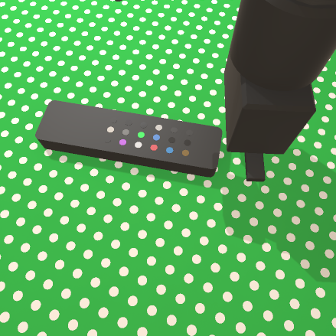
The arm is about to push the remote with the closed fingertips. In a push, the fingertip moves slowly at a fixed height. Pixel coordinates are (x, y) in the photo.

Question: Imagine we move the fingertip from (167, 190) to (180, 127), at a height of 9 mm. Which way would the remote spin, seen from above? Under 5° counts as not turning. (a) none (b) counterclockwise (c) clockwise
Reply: b
